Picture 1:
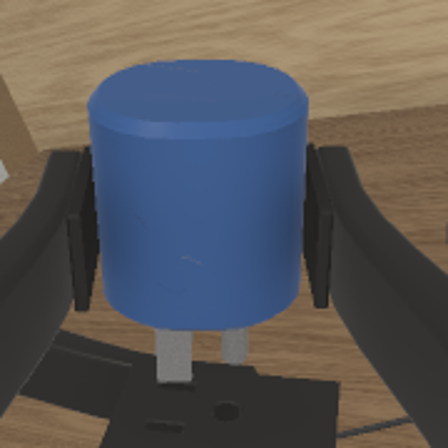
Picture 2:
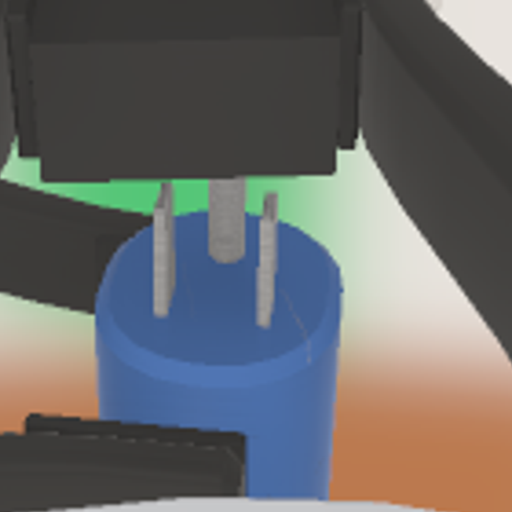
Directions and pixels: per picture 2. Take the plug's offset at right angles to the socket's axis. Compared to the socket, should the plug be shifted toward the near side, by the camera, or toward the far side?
Toward the near side, 1 mm.
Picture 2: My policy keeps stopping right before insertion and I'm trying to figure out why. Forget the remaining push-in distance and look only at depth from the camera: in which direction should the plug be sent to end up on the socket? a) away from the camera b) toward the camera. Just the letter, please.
b
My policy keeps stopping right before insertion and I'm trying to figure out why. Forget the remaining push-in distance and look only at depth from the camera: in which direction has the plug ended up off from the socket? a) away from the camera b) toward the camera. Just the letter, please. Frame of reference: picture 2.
a
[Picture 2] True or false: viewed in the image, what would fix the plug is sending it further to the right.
False
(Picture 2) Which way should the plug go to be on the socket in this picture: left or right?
left
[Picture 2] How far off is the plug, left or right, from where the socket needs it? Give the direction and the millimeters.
1 mm right
